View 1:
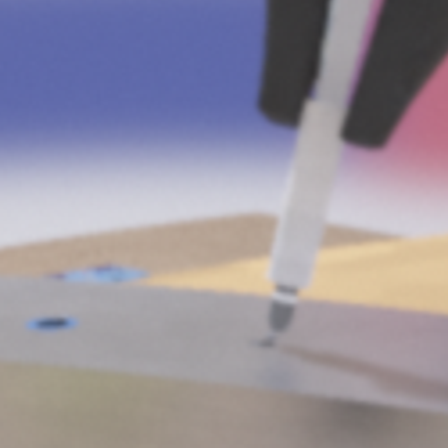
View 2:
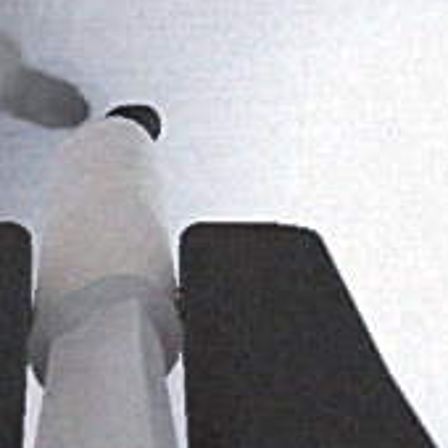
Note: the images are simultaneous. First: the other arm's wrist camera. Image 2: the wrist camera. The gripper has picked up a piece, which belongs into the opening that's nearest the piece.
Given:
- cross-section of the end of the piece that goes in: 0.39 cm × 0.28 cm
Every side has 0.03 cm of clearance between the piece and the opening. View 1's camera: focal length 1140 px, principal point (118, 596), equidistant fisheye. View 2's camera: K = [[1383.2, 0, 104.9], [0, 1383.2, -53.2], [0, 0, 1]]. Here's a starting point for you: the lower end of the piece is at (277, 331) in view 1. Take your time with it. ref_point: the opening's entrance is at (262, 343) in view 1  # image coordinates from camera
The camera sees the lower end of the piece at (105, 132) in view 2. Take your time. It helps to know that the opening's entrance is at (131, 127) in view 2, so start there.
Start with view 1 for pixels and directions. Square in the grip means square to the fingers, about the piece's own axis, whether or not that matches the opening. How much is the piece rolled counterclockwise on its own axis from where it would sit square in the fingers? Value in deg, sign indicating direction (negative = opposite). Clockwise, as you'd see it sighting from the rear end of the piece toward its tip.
30

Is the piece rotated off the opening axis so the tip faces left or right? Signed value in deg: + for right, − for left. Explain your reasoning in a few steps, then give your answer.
Tip at (277, 331)
50 mm back along its center line: (347, 21)
If it were straight, that would be at (278, 13)
The difference has a component of 67.6 px right
At about 6.73 px/mm, that's 67.6 / 6.73 = 10.0 mm
Its rear end leans asin(10.0 / 50) = 12° that way, so its tip points left
So: -12

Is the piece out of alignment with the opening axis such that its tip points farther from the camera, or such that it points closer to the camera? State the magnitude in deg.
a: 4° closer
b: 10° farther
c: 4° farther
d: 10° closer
c

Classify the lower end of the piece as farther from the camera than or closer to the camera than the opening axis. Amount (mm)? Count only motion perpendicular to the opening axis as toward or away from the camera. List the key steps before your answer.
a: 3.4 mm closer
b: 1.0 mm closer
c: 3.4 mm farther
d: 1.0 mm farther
View 1: tip at (277, 331), opening at (262, 343)
View 2: tip at (105, 132), opening at (131, 127)
Let g be the gap along the axis, d the offset away from view 1's camera, and s the offset to the right in view 1
s ≈ 2.3 mm
In view 1 it looks 2.0 mm out along the axis: 0.97 g + 0.25 d = 2.0
In view 2 it looks -1.0 mm out along the axis: 0.33 g + 0.86 d - 0.39 s = -1.0
Solving: g = 2.3 mm, d = -1.0 mm
So: b

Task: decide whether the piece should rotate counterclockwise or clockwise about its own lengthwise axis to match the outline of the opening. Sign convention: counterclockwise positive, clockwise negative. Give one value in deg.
-30
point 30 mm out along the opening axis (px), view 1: (264, 156)
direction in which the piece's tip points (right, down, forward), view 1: [-0.17, 0.83, 0.53]
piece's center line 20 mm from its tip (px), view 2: (105, 221)
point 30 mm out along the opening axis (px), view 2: (268, 269)
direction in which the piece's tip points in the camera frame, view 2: [0.00, -0.11, 0.99]
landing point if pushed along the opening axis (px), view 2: (98, 124)
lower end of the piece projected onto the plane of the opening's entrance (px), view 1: (276, 345)
